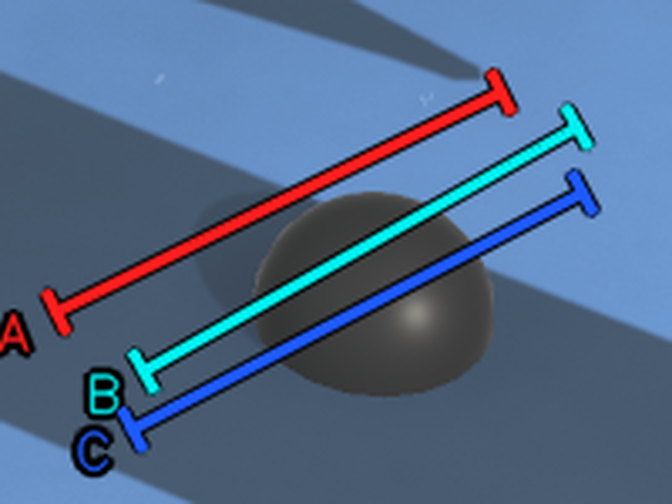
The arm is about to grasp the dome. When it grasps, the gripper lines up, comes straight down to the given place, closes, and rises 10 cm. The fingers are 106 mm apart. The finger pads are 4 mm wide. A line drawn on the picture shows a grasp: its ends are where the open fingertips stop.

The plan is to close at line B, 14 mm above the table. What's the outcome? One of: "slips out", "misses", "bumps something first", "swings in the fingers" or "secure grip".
slips out
